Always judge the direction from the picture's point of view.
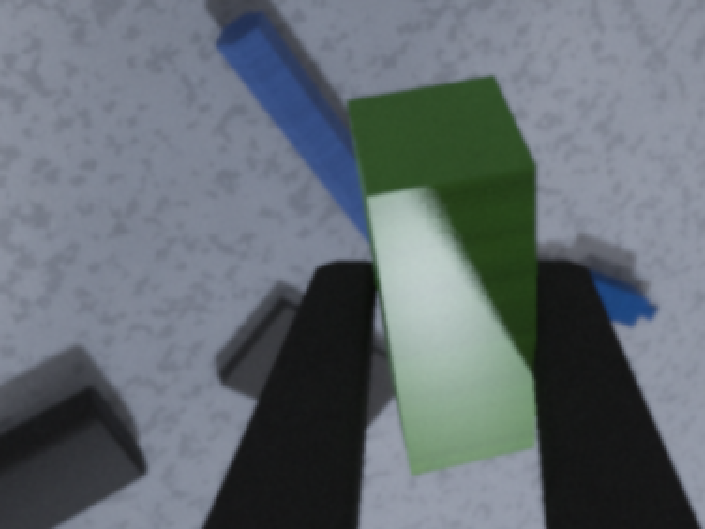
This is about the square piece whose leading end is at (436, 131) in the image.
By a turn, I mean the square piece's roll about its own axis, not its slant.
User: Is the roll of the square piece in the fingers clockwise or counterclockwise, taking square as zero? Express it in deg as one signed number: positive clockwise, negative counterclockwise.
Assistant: -12
